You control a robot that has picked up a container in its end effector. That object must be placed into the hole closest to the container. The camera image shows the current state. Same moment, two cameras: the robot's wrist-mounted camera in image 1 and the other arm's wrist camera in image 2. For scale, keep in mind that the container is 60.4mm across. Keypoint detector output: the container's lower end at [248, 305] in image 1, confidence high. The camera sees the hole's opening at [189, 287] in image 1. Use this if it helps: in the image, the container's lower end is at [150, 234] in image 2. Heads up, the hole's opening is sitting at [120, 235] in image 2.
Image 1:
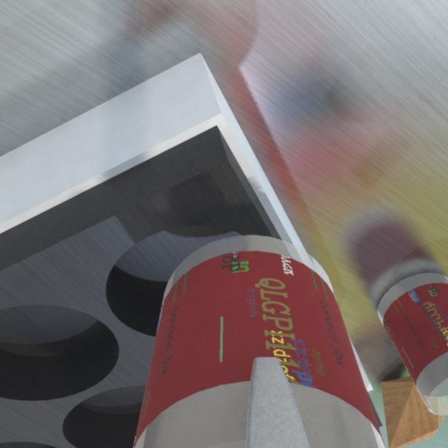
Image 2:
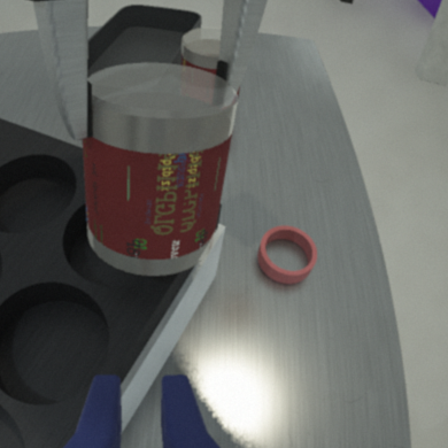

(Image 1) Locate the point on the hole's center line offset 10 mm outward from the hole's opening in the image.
[192, 308]
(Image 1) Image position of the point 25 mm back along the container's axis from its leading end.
[251, 359]
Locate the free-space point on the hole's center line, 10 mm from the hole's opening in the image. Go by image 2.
[118, 224]
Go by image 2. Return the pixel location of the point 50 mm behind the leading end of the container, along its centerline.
[156, 141]
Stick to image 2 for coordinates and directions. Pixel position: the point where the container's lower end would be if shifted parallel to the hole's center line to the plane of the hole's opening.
[151, 253]
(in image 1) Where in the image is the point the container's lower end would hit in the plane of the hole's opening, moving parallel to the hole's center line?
[239, 268]
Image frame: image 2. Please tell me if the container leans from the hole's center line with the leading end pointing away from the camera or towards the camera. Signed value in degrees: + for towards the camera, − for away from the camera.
14
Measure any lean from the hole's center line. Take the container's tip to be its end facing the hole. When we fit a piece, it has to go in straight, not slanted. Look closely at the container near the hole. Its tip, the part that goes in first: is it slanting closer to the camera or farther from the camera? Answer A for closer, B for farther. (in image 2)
A
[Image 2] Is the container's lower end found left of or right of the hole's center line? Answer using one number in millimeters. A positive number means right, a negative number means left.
15.3
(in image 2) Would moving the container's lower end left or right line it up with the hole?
left
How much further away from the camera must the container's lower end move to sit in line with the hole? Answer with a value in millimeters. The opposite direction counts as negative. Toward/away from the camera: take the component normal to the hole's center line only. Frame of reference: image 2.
13.9
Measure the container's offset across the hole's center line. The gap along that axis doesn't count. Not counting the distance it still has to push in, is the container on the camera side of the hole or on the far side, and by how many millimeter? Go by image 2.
On the camera side, 13.9 mm.
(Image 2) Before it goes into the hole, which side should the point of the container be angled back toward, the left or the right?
It should be angled back toward the right.
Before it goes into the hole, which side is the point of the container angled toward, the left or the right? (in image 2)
It's angled toward the left.
